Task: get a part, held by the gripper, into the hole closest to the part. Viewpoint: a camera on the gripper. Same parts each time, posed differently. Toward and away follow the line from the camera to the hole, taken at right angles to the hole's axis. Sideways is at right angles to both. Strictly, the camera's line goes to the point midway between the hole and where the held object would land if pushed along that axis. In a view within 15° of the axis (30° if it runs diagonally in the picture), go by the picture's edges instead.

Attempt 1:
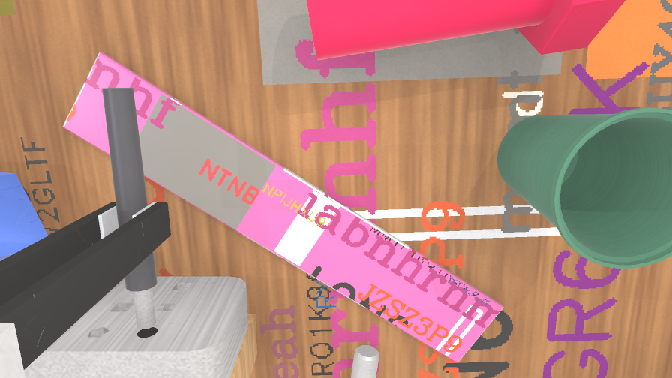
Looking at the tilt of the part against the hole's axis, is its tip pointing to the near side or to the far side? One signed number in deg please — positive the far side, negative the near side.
0
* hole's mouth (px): [147, 332]
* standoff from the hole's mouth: 2.8 mm

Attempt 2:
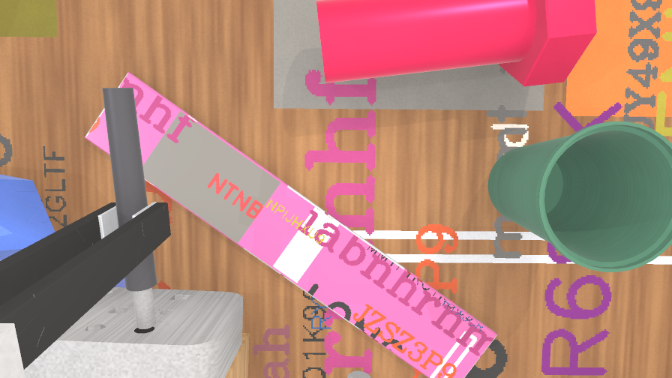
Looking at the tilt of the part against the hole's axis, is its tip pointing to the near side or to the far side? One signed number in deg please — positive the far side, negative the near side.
+8
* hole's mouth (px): [144, 329]
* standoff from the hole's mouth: 2.4 mm

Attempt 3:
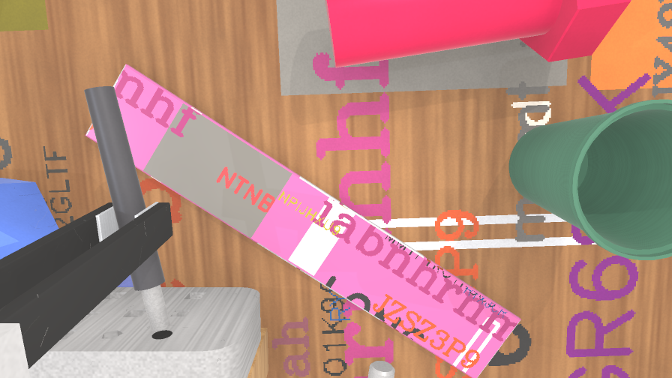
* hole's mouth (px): [162, 334]
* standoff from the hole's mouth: 3.1 mm

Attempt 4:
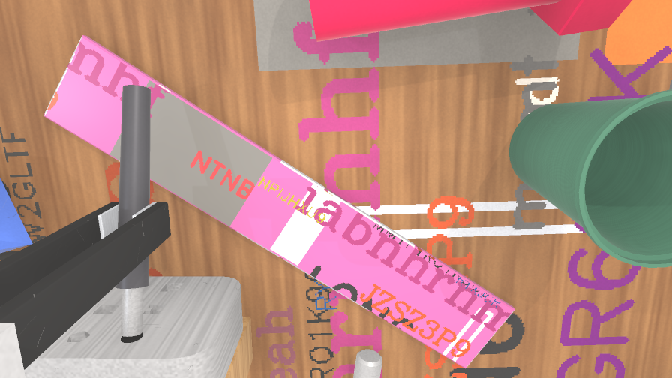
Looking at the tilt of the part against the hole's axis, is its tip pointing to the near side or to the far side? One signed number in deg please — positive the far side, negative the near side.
-15
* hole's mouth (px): [132, 336]
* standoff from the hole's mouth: 1.0 mm

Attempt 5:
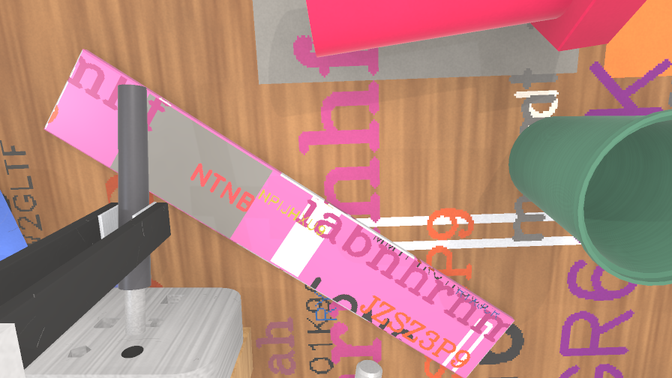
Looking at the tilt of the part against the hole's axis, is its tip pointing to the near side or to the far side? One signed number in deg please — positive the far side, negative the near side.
-11
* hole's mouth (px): [132, 351]
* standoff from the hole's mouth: 4.4 mm

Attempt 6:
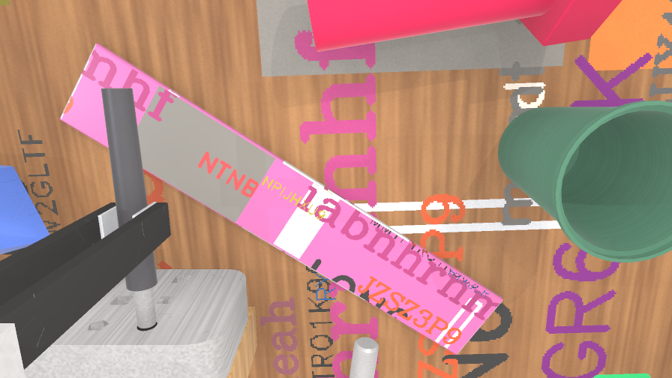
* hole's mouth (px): [147, 325]
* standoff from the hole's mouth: 0.6 mm

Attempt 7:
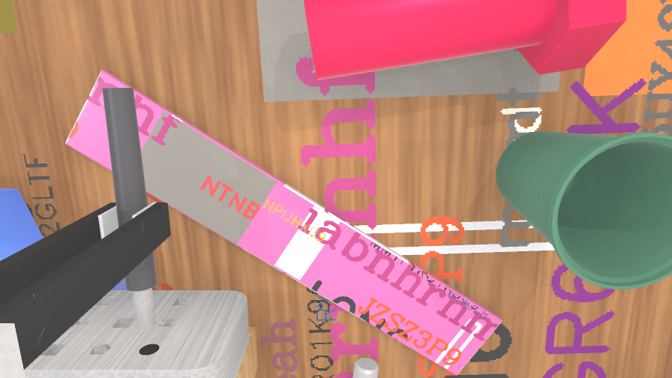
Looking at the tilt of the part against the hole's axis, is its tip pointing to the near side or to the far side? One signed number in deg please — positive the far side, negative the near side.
0
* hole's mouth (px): [149, 349]
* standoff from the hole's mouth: 9.1 mm

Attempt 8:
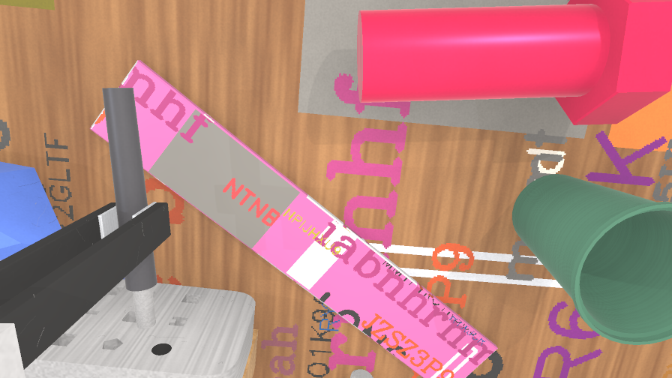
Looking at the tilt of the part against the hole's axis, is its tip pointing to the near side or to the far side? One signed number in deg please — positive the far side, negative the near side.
-4
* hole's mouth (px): [161, 349]
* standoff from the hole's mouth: 8.8 mm
